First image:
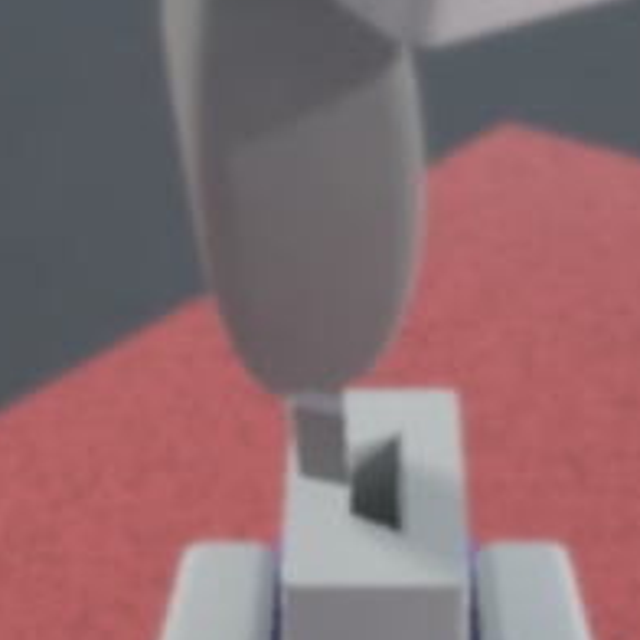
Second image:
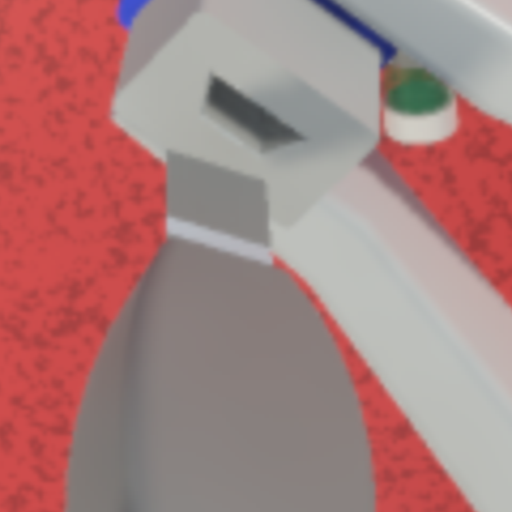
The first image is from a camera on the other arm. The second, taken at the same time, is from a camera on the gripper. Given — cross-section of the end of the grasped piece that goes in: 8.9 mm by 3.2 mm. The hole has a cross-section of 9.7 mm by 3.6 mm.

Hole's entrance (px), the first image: (375, 479)
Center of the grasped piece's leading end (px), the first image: (315, 441)
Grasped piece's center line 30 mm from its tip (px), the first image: (288, 106)
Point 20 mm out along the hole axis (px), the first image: (375, 240)
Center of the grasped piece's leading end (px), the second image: (208, 177)
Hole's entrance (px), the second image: (245, 122)
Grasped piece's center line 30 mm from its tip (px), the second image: (219, 492)
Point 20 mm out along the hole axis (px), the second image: (224, 283)
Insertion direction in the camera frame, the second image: [0.07, -0.42, 0.90]
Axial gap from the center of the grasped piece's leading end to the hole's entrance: 3 mm
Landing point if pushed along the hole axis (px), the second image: (211, 153)
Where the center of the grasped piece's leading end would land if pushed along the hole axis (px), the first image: (315, 477)
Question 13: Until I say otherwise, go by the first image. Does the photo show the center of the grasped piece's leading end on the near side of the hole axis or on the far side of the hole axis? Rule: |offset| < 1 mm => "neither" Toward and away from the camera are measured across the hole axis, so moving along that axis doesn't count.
neither
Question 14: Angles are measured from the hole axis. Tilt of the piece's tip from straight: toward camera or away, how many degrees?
Away, 10°
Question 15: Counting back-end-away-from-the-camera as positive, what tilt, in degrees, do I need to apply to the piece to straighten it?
10 degrees
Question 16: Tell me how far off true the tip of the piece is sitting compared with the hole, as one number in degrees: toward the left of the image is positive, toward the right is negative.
-2°
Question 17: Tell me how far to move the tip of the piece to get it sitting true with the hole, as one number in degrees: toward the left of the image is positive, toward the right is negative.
2°
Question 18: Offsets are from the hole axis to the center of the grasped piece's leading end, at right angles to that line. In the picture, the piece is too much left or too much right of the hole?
Too much left
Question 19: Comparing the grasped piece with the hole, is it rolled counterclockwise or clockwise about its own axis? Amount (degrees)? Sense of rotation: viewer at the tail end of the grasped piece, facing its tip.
Counterclockwise, 12°
